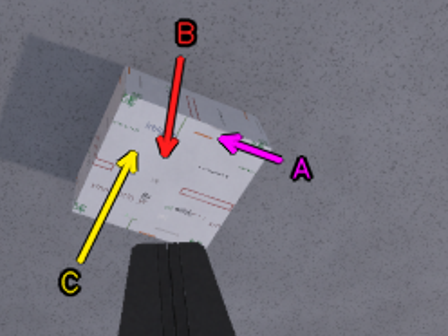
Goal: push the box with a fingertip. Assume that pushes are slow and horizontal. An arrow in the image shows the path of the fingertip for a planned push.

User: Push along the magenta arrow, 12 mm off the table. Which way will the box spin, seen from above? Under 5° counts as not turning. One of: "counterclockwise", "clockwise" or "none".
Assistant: counterclockwise
